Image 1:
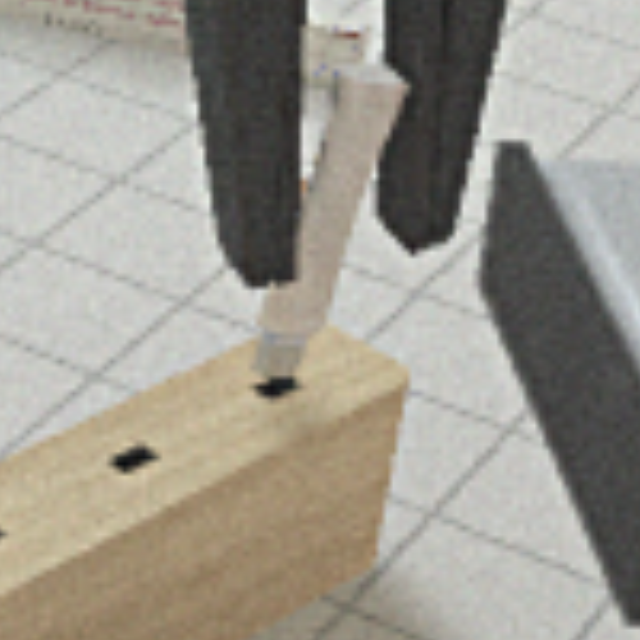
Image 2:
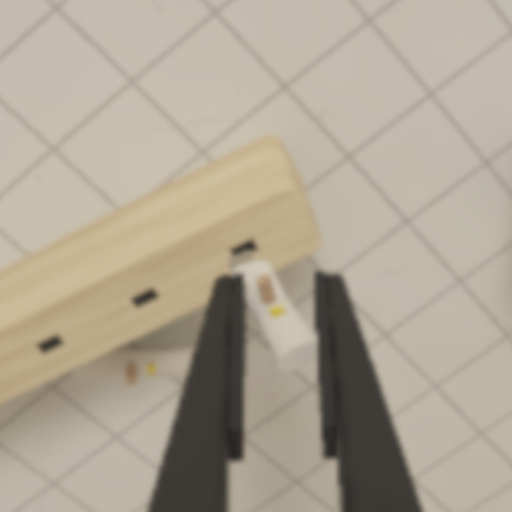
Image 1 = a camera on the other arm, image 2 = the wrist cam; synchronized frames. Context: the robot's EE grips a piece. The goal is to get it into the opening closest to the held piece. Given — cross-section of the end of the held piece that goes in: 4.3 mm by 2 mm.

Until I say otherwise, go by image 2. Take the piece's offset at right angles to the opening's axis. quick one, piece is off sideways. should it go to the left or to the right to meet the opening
to the right
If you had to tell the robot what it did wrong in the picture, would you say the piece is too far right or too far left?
I'd say it's too far left.
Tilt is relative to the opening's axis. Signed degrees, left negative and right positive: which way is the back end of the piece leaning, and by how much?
+12°
